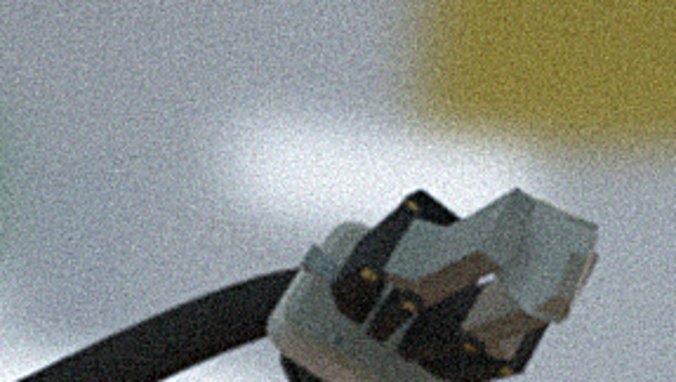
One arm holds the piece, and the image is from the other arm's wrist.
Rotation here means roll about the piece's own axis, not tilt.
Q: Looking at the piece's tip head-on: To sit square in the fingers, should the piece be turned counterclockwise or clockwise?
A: clockwise
